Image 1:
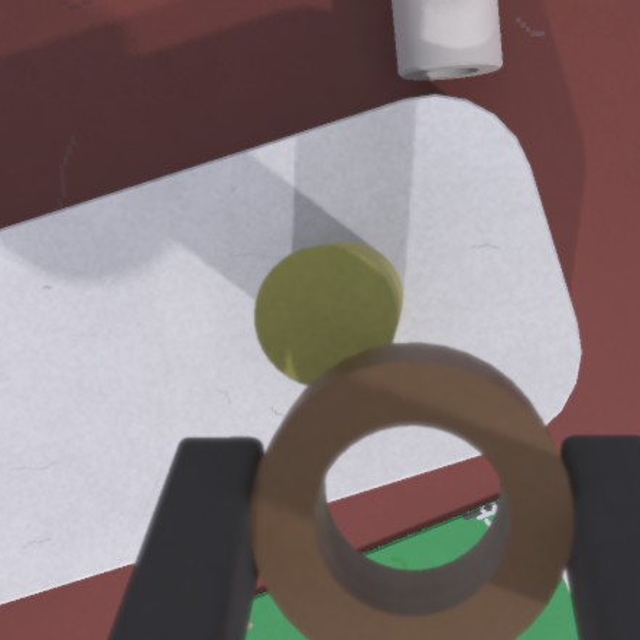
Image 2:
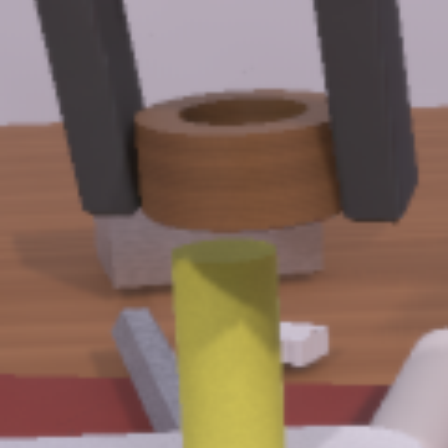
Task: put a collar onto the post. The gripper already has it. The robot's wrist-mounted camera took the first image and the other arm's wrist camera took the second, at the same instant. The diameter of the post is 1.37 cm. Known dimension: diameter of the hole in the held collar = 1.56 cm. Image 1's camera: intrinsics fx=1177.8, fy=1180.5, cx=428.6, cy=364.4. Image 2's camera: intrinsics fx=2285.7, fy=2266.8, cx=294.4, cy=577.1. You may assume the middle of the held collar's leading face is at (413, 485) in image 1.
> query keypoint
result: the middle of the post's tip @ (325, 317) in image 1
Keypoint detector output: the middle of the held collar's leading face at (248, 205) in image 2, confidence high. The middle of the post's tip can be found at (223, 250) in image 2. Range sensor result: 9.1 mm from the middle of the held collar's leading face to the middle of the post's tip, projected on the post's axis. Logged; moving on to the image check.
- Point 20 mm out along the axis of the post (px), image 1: (304, 336)
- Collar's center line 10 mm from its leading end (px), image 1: (411, 516)
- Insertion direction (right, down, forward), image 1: [0.00, -0.11, 0.99]
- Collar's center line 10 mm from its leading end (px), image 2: (243, 124)
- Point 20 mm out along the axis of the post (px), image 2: (215, 95)
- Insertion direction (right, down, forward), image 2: [0.04, 0.93, 0.36]
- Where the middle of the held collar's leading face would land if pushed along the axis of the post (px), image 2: (251, 279)
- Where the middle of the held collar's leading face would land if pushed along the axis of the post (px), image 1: (414, 465)
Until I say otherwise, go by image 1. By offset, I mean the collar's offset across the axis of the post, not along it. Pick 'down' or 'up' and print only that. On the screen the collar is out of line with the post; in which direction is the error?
down
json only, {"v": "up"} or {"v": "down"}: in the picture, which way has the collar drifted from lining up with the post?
{"v": "down"}
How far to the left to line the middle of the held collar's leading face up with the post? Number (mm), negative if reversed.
8.4
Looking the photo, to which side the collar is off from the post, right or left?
Right
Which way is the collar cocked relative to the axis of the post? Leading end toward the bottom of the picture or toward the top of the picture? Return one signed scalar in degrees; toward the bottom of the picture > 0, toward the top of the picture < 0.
-2
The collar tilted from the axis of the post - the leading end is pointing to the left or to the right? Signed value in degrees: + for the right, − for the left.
0
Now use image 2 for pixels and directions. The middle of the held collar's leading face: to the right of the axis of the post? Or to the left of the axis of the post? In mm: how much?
Right, 3.3 mm
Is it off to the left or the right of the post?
right
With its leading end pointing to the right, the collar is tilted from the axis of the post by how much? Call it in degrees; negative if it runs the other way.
1
